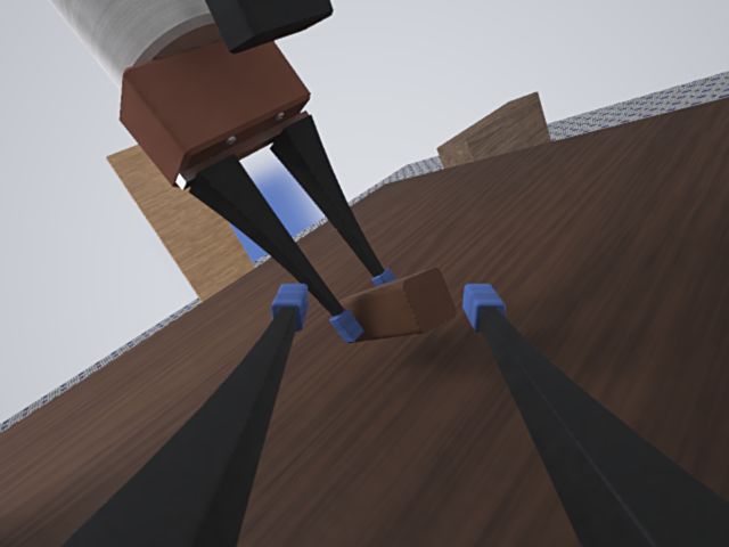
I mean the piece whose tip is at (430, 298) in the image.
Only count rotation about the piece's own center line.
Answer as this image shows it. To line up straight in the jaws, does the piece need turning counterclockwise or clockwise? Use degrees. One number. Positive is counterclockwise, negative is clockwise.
17.6
